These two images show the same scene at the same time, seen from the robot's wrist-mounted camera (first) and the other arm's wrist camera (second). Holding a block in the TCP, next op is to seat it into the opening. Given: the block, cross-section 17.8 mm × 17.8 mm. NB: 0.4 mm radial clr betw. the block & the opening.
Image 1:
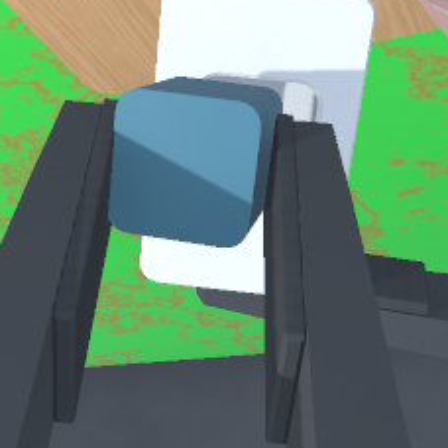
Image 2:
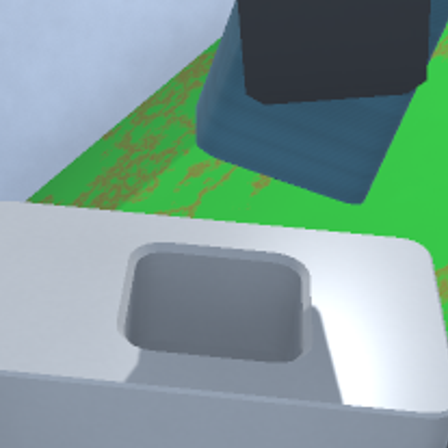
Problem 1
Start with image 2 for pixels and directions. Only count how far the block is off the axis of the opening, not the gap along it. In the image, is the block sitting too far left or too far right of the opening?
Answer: Right

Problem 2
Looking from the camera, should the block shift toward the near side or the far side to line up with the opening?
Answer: Near side

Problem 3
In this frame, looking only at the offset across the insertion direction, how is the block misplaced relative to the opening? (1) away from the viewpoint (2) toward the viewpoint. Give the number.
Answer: 1

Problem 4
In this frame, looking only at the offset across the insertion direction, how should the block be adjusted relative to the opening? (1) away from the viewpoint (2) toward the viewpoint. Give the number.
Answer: 2

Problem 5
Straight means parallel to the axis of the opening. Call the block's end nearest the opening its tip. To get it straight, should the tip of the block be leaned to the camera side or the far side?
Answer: Lean it 10.3° to the far side.

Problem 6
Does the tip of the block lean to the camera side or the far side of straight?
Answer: It leans to the camera side, by 10.3°.

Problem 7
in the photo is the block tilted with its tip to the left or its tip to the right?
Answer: left

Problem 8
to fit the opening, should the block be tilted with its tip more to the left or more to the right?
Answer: right
